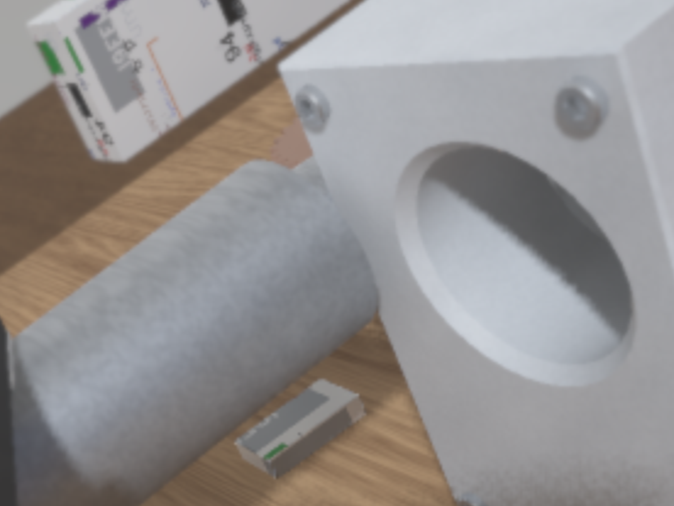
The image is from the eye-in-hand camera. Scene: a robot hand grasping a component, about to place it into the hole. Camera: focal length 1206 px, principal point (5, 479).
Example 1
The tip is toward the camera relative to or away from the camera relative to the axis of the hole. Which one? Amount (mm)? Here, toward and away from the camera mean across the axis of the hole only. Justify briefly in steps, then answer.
Tip at (302, 247), hole at (505, 268)
Gap along the axis ≈ 2.1 mm
Pushed straight in, it lands at (312, 239)
Its miss has a component of 128.5 px away from the camera
Scale that way ≈ 3.96 px/mm
Offset = 128.5 / 3.96 = 32.4 mm
=> Away, 32.4 mm
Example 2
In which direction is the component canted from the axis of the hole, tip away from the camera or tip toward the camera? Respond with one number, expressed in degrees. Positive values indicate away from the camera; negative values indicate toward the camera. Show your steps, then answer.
Tip at (302, 247)
50 mm back along its center line: (48, 443)
If it were straight, that would be at (51, 442)
The difference has a component of 2.9 px away from the camera
At about 1.65 px/mm, that's 2.9 / 1.65 = 1.8 mm
Its tail end leans asin(1.8 / 50) = 2° that way, so its tip points toward the camera
=> -2
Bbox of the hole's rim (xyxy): [405, 156, 619, 373]
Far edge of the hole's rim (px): (445, 307)
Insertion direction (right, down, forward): [0.78, -0.60, 0.19]
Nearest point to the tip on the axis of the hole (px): (493, 278)
